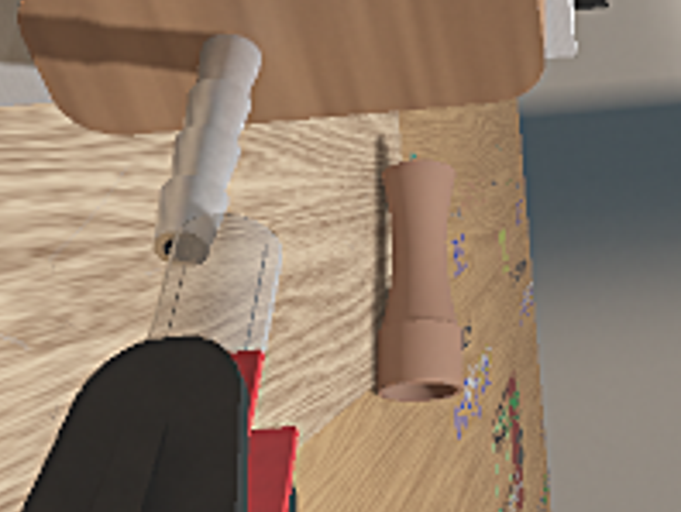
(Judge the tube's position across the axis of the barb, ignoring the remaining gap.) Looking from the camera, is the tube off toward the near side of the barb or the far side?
Near side
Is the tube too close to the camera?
Yes.
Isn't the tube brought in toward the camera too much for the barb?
Yes
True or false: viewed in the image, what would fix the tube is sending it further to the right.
False
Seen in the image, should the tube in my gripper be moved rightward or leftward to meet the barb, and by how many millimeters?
Leftward, 4 mm
